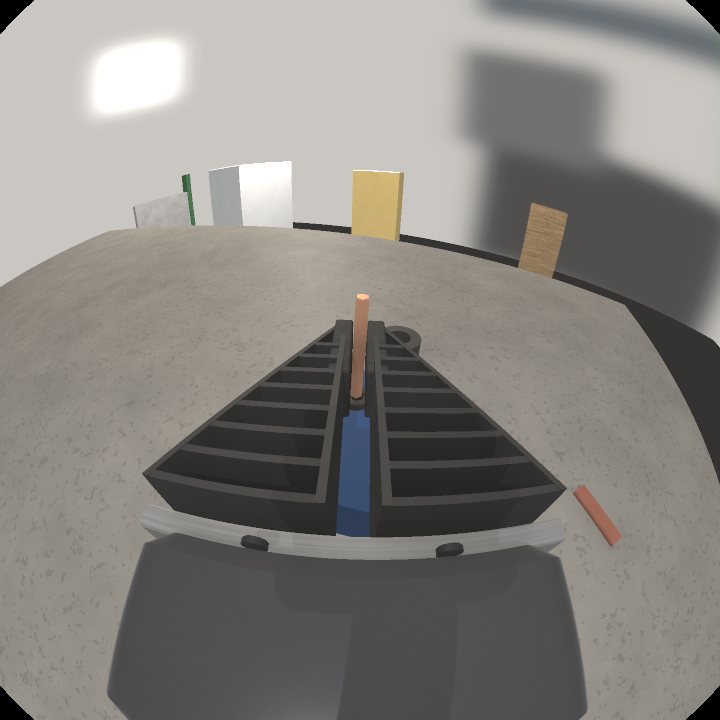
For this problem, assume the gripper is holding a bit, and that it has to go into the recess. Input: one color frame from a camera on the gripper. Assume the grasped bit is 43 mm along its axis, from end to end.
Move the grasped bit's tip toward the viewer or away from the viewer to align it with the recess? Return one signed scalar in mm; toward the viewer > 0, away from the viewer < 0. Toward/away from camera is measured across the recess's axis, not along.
-1.5
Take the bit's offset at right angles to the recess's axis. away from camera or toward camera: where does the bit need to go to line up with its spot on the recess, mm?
away from camera, 1.5 mm
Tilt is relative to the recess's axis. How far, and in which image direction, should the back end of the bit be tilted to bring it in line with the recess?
2° to the left
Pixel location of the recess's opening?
(356, 395)
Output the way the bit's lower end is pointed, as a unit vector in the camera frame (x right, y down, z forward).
[-0.06, 0.80, 0.60]
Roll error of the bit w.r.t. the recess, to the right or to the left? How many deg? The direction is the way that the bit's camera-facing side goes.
Hard to tell from this view: probably between 1° left and 27° right. I'd look again from closer, or from another side.
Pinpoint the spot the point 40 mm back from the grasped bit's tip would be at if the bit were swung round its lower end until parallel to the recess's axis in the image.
(358, 304)
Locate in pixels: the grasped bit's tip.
(356, 394)
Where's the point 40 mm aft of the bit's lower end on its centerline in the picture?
(362, 304)
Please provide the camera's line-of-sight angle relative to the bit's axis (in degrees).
47°
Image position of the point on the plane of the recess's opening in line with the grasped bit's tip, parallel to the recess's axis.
(355, 397)
